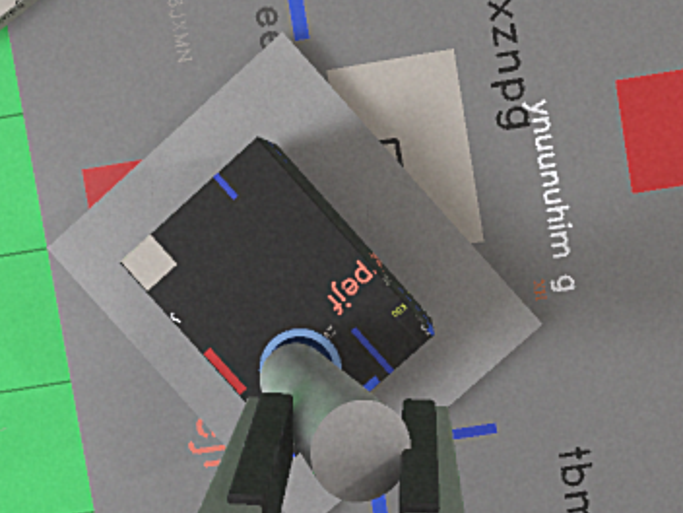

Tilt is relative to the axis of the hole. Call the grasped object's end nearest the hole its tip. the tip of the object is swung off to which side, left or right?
left

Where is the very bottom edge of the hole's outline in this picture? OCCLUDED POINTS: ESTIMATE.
(300,403)

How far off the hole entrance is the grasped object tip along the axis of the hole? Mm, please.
Unclear when looking along the axis: about 0 to 19 mm. A look from the side would settle it.

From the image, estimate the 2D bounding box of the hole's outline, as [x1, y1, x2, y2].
[266, 336, 333, 403]

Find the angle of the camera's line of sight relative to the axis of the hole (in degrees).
13

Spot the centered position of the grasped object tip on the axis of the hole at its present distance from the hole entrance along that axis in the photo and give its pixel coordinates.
(294,378)

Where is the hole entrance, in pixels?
(300,369)

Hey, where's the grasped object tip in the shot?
(294,377)

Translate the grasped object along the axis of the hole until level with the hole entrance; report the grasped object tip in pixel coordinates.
(300,369)

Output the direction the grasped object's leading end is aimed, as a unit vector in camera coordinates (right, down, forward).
[-0.24, -0.02, 0.97]

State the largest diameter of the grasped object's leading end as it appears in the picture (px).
71

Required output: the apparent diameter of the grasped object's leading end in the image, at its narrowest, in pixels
67

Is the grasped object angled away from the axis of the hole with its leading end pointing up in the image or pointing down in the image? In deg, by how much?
2° down

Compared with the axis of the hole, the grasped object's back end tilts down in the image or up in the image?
Up

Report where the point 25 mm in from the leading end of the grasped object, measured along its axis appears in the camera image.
(312,397)
